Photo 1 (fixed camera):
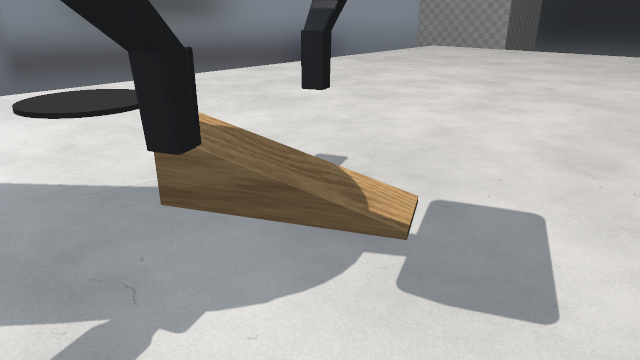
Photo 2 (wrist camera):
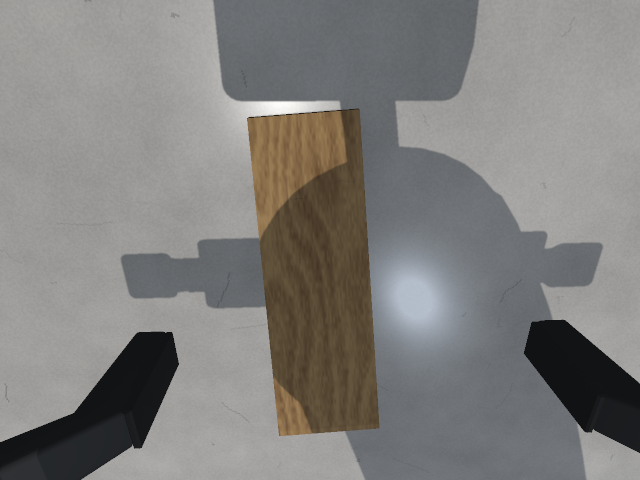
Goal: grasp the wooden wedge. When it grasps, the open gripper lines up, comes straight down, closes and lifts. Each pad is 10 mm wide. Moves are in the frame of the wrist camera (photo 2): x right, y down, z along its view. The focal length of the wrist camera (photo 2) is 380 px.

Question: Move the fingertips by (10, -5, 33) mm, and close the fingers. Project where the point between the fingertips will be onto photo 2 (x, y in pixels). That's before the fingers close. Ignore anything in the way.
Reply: (374, 302)

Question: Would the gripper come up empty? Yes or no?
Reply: No
